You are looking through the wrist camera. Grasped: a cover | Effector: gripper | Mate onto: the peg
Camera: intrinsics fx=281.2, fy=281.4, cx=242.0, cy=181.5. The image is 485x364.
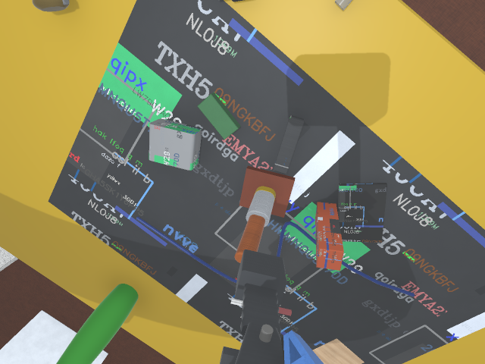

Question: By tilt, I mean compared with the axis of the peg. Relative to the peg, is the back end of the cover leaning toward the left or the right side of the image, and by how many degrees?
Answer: Toward the right side, 7 degrees
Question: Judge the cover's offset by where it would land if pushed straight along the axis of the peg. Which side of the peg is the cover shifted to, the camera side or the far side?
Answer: The camera side, 8.1 mm.
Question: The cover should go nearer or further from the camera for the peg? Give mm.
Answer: Further, 8.1 mm.
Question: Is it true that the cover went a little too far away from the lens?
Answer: No
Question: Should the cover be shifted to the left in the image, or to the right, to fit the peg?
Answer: It should be shifted to the left.
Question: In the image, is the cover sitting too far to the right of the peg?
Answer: Yes
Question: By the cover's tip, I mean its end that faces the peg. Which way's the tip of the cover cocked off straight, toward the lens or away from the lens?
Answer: Away
